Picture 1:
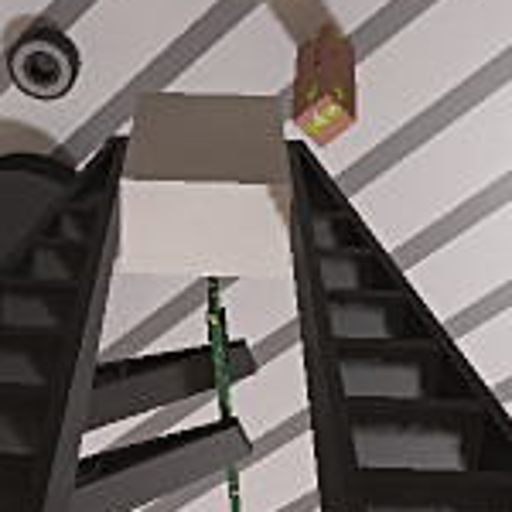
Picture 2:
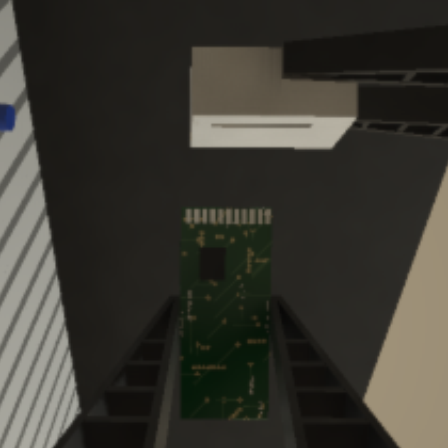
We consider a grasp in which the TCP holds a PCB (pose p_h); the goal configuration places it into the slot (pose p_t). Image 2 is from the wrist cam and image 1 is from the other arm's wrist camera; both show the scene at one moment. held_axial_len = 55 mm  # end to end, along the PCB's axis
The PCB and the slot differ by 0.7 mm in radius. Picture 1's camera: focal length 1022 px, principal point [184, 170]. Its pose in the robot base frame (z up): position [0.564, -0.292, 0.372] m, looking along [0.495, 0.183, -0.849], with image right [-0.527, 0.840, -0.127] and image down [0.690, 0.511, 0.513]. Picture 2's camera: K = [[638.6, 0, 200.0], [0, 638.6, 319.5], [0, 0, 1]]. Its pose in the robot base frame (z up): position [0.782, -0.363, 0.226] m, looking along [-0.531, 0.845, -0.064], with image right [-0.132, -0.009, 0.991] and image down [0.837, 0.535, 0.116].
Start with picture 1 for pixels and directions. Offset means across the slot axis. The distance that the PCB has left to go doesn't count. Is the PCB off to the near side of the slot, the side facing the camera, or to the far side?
far
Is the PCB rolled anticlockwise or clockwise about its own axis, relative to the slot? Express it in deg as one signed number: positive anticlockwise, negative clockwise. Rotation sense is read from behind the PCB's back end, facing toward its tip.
-2
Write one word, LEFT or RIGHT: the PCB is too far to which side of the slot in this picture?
RIGHT
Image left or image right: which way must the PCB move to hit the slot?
Image left
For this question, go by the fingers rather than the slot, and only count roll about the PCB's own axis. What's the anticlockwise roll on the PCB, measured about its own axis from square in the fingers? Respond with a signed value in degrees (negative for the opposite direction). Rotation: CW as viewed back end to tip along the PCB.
-6
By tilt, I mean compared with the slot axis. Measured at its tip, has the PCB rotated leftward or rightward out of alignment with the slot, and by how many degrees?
Leftward, 7°
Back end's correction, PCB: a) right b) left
b
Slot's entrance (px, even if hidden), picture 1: [171, 212]
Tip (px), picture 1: [211, 282]
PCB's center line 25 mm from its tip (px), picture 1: [223, 390]
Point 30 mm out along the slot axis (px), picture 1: [169, 356]
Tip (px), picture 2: [226, 207]
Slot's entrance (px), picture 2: [261, 125]
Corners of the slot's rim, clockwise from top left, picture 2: [211, 123], [312, 124], [310, 128], [210, 127]
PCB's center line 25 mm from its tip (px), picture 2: [225, 306]
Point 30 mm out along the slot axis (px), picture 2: [261, 249]
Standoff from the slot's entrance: 18 mm
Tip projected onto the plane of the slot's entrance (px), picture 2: [226, 134]
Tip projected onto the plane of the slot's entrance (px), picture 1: [215, 193]
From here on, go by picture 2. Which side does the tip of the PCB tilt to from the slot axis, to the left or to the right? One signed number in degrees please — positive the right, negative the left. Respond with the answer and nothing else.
1
